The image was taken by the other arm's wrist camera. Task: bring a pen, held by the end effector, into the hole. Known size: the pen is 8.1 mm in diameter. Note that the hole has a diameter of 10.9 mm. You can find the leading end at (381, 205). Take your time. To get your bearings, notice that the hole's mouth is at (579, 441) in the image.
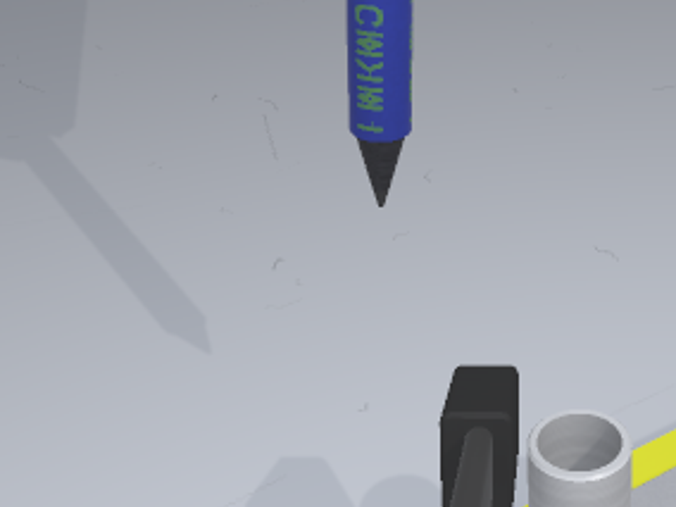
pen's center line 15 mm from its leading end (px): (380, 105)
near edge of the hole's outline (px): (584, 471)
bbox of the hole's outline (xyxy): [536, 413, 622, 471]
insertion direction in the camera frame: [0.01, 0.89, 0.45]
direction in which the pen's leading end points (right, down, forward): [-0.08, 0.87, 0.49]
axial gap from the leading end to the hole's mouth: 22.7 mm
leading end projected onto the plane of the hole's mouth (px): (394, 342)
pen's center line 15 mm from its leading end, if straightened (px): (370, 103)
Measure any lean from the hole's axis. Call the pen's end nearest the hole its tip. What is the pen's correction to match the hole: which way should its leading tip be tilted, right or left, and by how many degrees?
Right, 4.7 degrees
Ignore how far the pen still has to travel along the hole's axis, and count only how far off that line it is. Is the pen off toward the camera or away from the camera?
away from the camera
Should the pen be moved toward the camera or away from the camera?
toward the camera
